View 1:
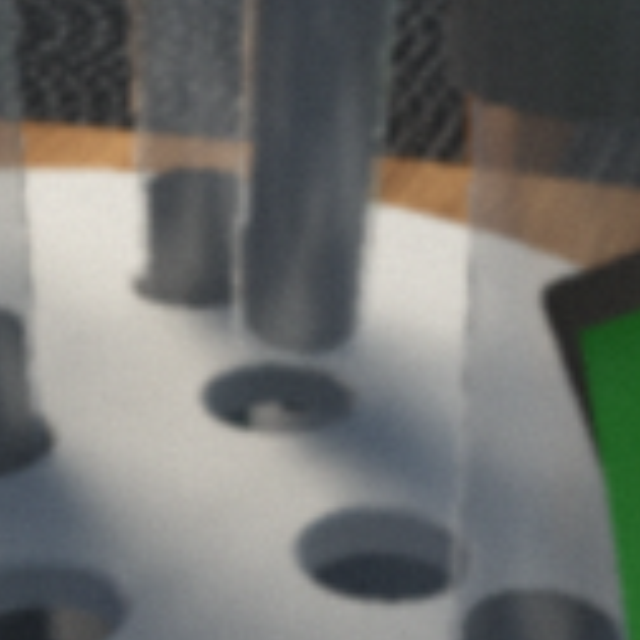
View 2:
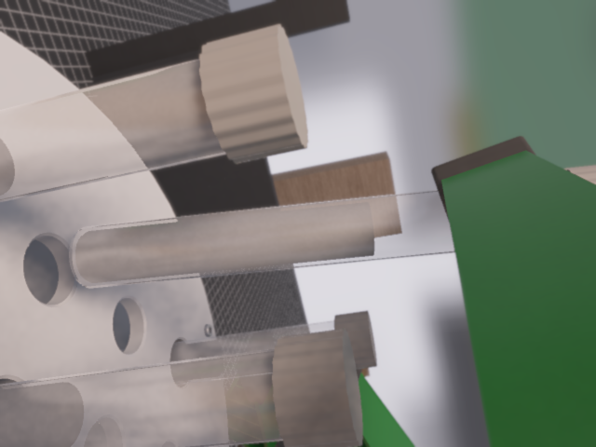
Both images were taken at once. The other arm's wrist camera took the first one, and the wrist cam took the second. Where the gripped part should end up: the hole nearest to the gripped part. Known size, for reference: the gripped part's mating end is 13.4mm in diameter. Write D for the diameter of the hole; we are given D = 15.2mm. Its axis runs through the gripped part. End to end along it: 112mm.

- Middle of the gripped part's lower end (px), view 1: (298, 333)
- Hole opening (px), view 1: (279, 396)
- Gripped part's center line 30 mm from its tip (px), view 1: (317, 59)
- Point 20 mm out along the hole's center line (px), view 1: (278, 212)
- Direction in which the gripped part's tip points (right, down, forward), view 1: [0.02, 0.76, 0.65]
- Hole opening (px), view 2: (53, 269)
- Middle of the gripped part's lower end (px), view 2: (84, 257)
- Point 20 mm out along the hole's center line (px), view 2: (136, 254)
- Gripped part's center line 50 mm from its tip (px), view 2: (313, 234)
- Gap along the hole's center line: 7.0 mm
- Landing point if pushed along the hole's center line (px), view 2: (56, 262)
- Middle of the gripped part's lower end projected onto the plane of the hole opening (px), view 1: (298, 395)
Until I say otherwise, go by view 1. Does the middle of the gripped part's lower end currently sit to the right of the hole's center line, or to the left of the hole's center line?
Right
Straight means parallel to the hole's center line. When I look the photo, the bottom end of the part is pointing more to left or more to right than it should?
left
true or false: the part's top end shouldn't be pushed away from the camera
false
